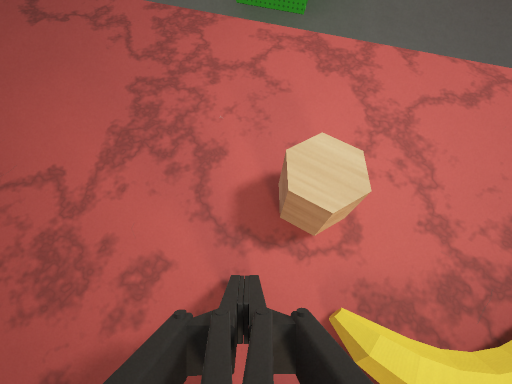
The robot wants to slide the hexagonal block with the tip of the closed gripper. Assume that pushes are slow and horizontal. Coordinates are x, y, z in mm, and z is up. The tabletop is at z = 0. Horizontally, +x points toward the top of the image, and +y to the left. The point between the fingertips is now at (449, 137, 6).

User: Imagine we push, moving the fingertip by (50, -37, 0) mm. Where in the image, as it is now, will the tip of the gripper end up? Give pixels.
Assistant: (301, 210)

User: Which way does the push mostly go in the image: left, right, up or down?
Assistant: up

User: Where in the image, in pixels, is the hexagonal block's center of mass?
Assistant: (318, 186)

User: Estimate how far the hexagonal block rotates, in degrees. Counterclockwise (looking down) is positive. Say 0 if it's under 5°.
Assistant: 0

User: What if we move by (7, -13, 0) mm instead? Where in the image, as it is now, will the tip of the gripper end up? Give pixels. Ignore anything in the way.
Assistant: (267, 278)

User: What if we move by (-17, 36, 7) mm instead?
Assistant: (174, 324)

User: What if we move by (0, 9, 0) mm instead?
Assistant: (229, 290)
